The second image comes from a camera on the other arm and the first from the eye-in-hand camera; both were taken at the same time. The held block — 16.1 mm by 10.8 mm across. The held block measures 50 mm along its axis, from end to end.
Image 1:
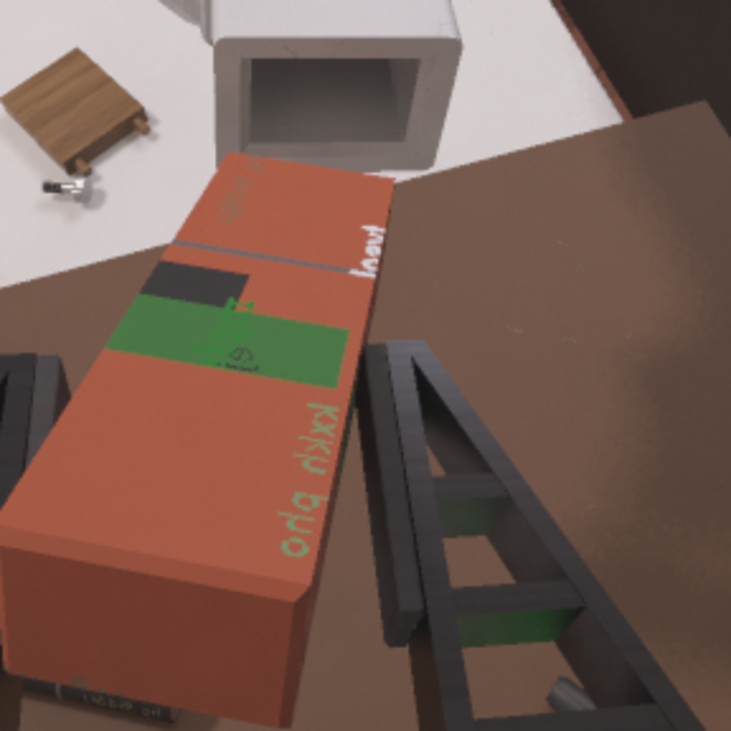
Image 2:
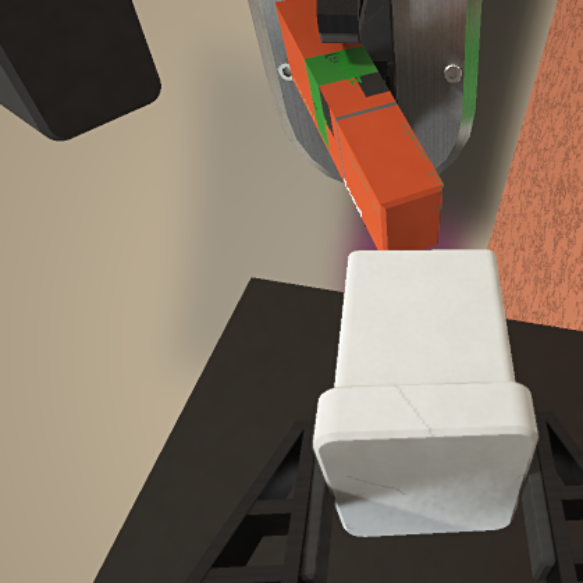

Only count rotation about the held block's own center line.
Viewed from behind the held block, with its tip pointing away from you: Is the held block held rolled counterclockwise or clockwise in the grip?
Clockwise
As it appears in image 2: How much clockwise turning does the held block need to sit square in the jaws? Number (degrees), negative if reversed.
4
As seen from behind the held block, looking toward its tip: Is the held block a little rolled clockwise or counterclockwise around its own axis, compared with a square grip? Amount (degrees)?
Clockwise, 4°
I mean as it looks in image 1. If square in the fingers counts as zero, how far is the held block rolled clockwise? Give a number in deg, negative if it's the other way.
4
